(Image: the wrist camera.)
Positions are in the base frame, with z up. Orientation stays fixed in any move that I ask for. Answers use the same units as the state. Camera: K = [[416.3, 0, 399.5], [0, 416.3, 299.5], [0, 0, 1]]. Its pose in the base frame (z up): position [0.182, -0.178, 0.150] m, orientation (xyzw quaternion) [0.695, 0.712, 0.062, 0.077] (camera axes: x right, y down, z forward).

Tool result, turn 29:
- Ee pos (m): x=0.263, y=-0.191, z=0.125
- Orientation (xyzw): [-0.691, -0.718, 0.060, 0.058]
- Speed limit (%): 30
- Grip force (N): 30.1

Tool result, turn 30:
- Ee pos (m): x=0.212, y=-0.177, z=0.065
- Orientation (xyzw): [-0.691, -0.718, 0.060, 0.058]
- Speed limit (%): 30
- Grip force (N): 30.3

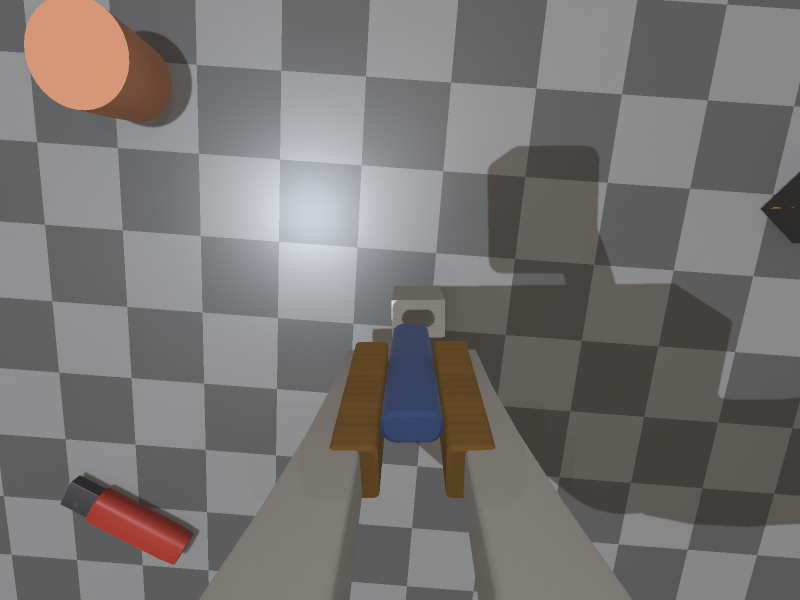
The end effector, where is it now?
x=0.212, y=-0.177, z=0.065
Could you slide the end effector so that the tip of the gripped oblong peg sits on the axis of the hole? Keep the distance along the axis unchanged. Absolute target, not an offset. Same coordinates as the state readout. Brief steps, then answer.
Now at x=0.212, y=-0.177, z=0.065
Move by x=0.000, y=0.002, z=0.000
x: 0.212 + 0.000 = 0.212
y: -0.177 + 0.002 = -0.175
z: 0.065 + 0.000 = 0.065
So: x=0.212, y=-0.175, z=0.065
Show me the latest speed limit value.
30%
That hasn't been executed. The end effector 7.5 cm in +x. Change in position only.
x=0.075, y=0.000, z=0.000
